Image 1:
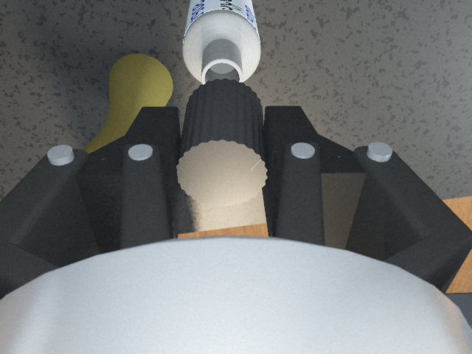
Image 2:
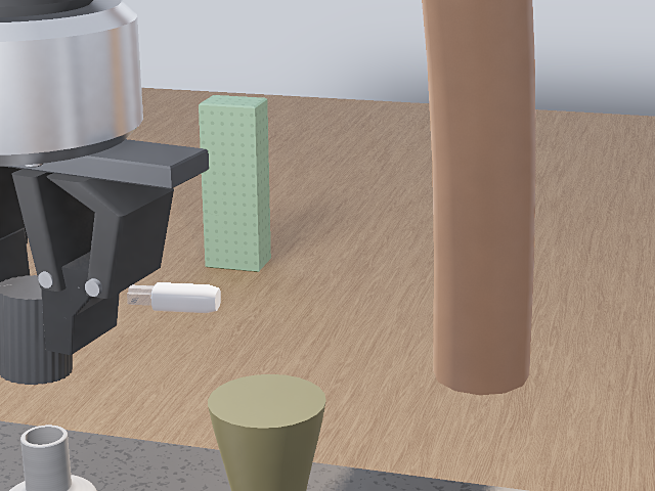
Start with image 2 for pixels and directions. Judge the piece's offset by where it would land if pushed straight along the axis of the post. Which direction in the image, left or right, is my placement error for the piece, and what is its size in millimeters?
Left, 0.7 mm
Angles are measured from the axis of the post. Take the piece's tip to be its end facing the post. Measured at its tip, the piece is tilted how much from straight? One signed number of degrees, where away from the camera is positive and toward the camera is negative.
-2°
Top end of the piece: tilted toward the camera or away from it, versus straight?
Away
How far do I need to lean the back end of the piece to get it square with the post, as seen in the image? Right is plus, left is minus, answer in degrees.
-4°
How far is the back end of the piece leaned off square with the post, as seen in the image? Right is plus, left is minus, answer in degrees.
4°
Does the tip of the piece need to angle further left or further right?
Further right
